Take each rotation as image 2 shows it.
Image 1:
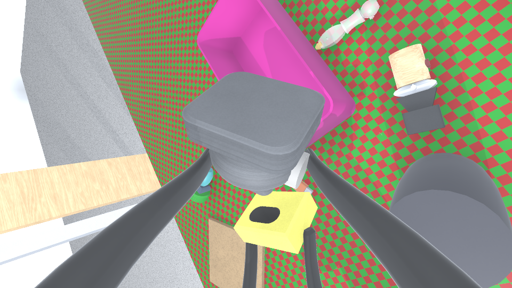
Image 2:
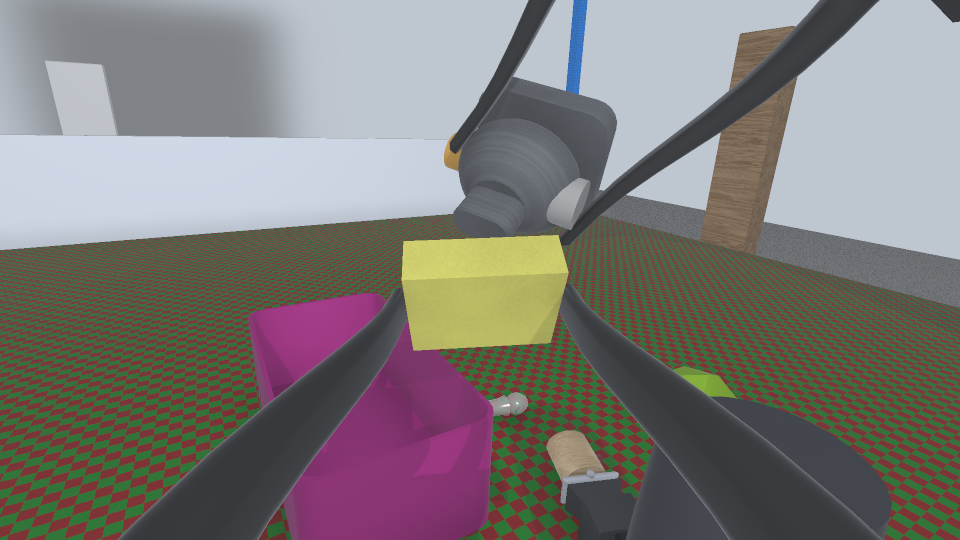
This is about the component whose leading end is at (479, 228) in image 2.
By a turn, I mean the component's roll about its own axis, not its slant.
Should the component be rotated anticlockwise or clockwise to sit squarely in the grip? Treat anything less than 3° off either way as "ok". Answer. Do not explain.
clockwise
